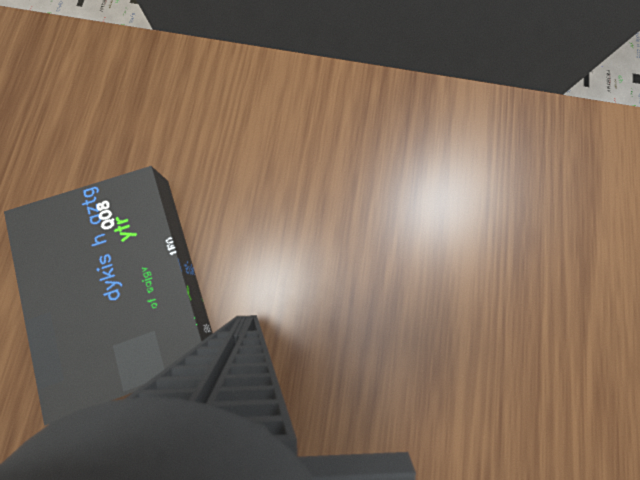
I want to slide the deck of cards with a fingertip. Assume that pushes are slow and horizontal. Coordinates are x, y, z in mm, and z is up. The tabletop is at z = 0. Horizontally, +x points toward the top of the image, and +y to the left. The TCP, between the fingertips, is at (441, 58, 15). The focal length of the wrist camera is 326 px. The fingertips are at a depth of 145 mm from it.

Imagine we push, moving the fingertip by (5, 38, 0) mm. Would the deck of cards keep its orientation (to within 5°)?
No.

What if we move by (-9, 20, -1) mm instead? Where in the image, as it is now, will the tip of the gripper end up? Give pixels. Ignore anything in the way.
(200, 354)

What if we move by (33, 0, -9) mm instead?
(253, 262)
